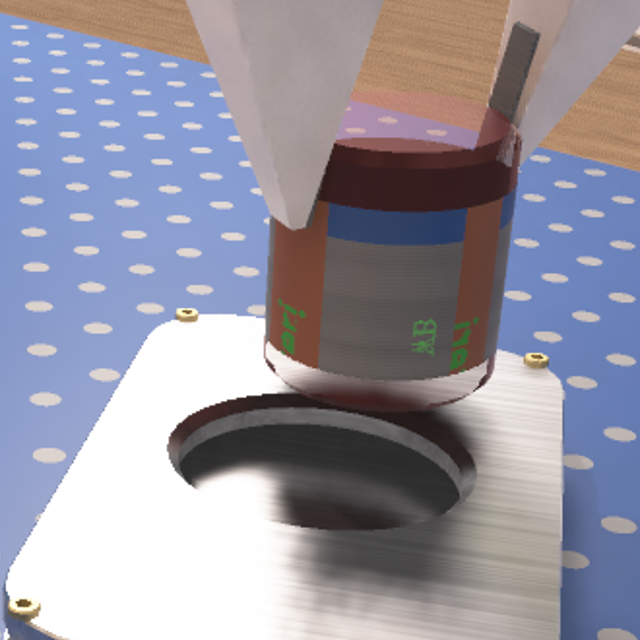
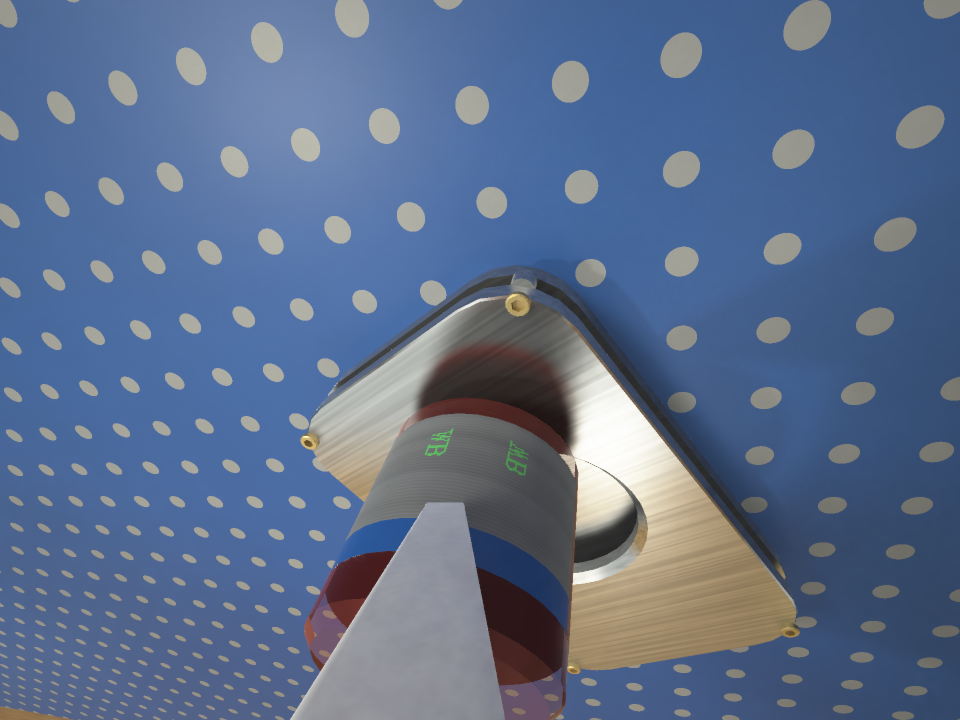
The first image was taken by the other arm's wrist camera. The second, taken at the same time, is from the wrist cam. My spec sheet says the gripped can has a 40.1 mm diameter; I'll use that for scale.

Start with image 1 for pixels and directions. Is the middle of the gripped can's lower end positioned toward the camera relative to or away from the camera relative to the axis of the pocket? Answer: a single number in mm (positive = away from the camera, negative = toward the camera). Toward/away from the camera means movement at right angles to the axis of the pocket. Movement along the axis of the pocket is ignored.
27

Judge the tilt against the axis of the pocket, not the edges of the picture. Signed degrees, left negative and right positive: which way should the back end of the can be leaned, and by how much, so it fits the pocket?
+2°

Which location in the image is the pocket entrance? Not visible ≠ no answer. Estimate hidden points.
(320, 456)

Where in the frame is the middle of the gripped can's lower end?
(376, 368)

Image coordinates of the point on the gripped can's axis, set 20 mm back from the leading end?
(386, 260)

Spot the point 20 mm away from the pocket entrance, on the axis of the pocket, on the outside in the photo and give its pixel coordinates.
(334, 343)

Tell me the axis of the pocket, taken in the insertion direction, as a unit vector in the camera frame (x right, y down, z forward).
[-0.04, 0.88, 0.48]

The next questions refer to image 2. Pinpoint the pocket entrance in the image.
(541, 524)

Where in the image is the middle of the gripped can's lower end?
(485, 462)

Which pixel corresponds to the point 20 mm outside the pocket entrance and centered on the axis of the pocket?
(533, 600)

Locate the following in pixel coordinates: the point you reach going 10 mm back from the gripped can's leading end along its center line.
(476, 499)

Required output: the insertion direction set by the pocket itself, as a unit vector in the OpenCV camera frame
[0.19, -0.54, 0.82]

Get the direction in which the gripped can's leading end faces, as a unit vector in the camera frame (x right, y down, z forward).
[0.21, -0.57, 0.79]

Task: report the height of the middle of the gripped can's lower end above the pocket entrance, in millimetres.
5 mm

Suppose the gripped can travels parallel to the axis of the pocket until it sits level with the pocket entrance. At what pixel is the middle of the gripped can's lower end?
(490, 445)

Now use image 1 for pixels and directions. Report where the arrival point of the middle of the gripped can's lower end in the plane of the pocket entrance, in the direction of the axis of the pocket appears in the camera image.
(373, 395)
